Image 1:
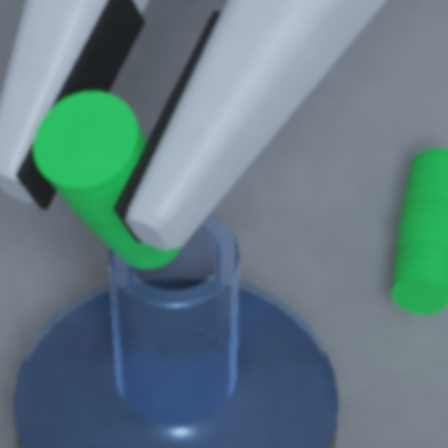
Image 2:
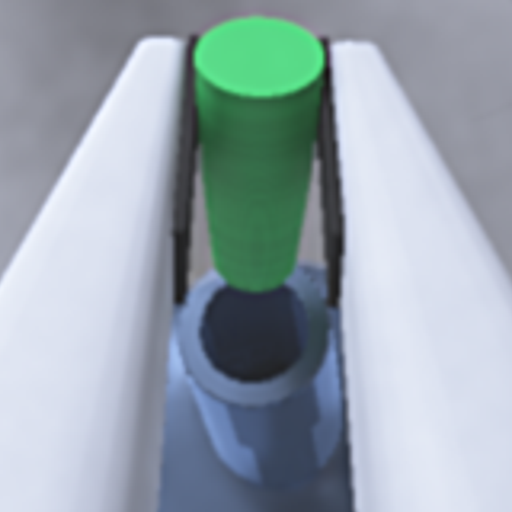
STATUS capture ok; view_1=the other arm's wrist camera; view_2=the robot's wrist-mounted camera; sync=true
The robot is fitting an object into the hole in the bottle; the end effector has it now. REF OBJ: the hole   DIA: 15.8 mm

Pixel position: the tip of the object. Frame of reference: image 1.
[150, 236]
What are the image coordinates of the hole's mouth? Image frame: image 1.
[173, 253]
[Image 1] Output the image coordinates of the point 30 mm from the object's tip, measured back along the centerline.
[95, 153]
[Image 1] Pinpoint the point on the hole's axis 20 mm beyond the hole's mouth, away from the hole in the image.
[172, 176]
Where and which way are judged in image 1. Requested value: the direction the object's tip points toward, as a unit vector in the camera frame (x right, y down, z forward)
[0.21, 0.40, 0.89]
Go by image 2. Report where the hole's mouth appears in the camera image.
[253, 327]
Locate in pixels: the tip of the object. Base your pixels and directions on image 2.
[254, 257]
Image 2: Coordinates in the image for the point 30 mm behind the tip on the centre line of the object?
[258, 85]
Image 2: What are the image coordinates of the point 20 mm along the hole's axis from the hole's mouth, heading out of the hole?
[238, 267]
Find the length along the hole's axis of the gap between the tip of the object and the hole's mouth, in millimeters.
10 mm
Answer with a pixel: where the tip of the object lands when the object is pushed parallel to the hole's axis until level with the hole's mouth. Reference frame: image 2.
[261, 288]
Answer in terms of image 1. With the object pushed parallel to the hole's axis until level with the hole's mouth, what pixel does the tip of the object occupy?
[151, 274]
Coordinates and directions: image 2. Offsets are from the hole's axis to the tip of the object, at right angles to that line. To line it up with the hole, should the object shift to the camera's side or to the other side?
the camera's side
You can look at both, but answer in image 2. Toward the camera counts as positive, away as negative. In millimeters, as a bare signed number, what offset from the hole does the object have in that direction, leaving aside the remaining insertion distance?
-5
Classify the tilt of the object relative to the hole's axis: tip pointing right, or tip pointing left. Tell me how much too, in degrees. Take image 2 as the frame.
Left, 10°
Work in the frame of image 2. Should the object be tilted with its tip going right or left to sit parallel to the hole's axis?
Right
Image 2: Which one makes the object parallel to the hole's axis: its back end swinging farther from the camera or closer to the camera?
Closer
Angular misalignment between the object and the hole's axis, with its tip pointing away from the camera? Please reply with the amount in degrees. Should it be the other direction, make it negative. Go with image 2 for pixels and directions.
-17
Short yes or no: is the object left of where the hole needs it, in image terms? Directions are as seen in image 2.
No
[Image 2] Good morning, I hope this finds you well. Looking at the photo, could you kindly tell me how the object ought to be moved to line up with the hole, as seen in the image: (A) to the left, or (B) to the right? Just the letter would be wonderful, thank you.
A
